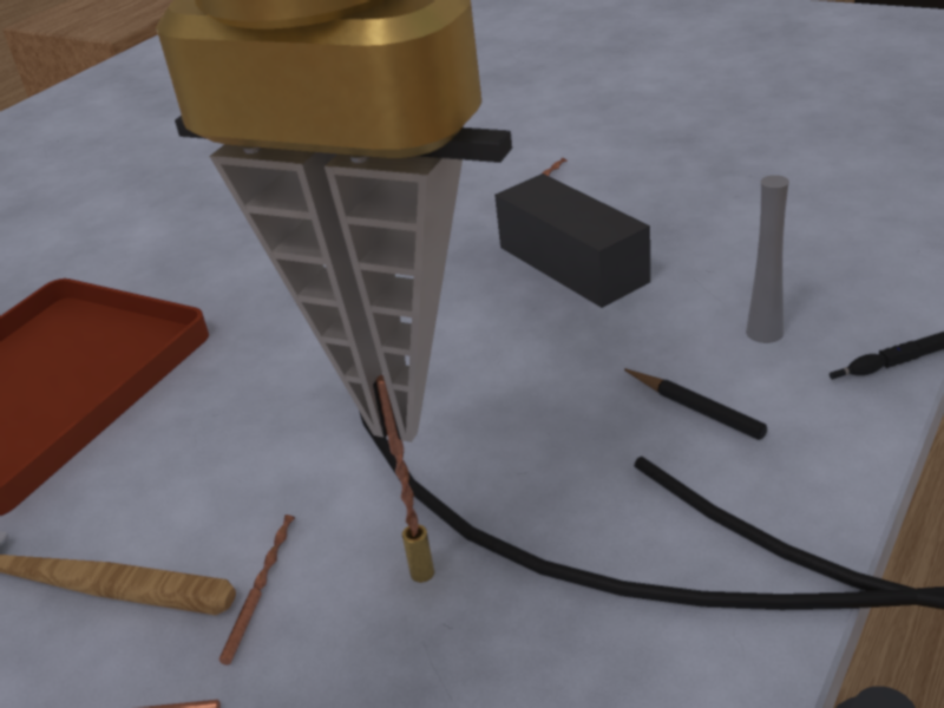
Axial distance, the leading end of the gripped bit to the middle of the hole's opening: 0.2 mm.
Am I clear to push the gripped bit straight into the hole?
Yes. It's lined up and straight, so guide it straight in.
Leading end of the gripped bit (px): x=414, y=532
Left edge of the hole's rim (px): x=406, y=534
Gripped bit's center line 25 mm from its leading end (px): x=404, y=483
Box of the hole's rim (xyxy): [406, 526, 422, 538]
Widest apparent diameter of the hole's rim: 16 px
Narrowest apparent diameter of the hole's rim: 12 px
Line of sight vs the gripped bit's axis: 45°
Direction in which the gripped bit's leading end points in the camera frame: [0.11, 0.80, 0.59]
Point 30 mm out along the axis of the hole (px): x=402, y=473
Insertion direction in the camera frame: [0.11, 0.80, 0.59]
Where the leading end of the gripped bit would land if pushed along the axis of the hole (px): x=414, y=532
